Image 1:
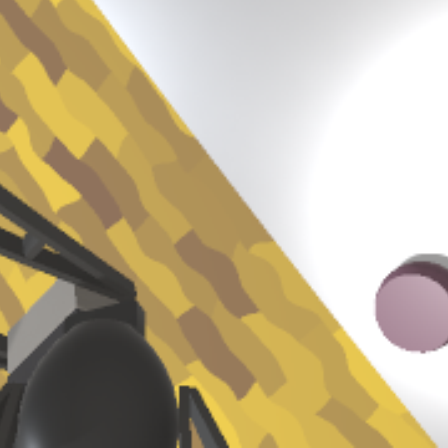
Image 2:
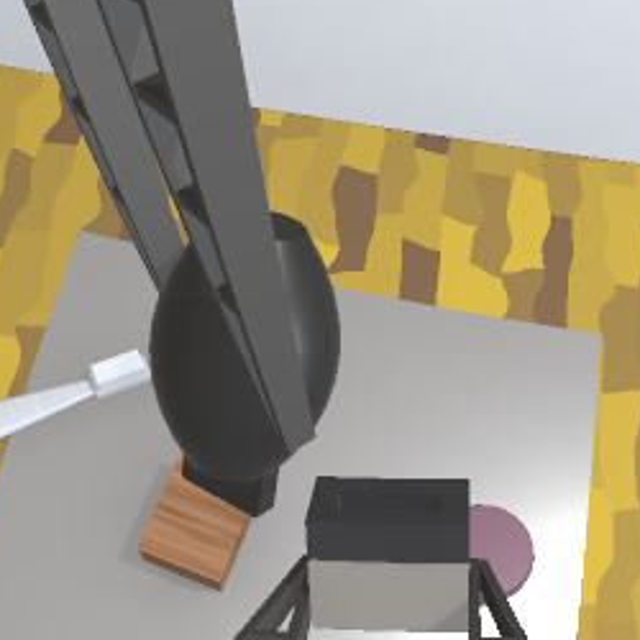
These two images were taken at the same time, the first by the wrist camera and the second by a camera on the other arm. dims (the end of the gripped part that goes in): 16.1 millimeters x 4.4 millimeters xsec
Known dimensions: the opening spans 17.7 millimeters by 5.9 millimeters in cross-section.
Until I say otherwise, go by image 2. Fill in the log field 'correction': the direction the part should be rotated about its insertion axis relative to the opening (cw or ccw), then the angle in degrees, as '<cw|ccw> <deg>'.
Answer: ccw 28.1
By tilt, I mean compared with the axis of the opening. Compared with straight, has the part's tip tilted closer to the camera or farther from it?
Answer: Farther from the camera.
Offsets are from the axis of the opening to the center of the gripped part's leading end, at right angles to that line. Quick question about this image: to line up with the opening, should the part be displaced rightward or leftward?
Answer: It should be displaced rightward.
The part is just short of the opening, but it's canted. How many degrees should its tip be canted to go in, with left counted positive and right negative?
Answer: -9.7°
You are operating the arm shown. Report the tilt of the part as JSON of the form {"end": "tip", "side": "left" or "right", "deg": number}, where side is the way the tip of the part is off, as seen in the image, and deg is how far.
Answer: {"end": "tip", "side": "left", "deg": 9.7}
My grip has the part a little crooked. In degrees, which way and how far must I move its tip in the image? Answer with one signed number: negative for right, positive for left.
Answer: -9.7°
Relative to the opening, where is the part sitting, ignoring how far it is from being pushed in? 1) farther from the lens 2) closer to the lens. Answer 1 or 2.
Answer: 2
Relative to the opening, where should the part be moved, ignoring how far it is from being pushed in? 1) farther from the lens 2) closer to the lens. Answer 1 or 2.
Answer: 1
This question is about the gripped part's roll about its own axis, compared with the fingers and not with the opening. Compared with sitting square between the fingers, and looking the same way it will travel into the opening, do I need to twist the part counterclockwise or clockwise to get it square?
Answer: clockwise
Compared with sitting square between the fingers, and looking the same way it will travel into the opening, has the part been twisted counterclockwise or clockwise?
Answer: counterclockwise
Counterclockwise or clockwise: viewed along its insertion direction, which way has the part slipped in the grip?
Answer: It has slipped counterclockwise in the grip.
